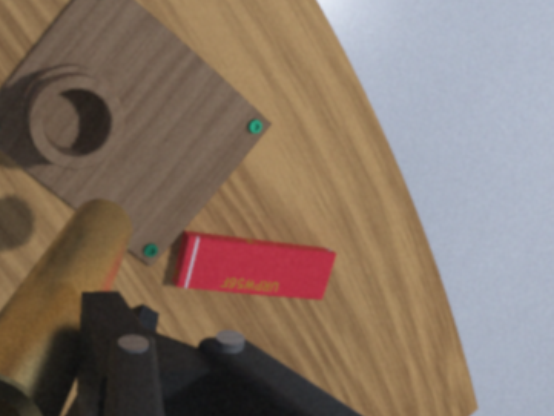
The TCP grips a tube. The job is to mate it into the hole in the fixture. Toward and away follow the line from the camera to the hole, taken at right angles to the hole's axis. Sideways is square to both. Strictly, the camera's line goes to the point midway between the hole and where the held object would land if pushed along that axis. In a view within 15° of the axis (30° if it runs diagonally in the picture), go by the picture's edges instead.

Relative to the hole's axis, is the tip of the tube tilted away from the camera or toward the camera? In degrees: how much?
8.2° away

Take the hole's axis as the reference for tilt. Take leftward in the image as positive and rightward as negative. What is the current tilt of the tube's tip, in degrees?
-15.7°

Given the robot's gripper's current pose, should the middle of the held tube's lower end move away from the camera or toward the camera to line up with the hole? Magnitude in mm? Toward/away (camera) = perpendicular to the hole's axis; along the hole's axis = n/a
30.9 mm toward

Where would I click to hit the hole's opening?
(76, 123)

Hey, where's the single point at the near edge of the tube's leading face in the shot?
(88, 200)

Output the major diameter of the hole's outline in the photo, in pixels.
69

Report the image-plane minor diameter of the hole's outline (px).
67

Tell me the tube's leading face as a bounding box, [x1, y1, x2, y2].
[69, 198, 132, 259]

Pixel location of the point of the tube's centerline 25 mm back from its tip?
(84, 258)

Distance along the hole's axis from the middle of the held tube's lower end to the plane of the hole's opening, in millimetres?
Hard to tell when looking along the axis: roughly 4 to 24 mm. A look from the side would settle it.

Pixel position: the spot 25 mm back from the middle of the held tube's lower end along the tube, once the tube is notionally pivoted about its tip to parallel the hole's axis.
(113, 260)

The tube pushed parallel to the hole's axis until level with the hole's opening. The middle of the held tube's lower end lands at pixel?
(96, 218)

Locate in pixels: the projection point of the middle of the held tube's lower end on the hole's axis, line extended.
(80, 129)
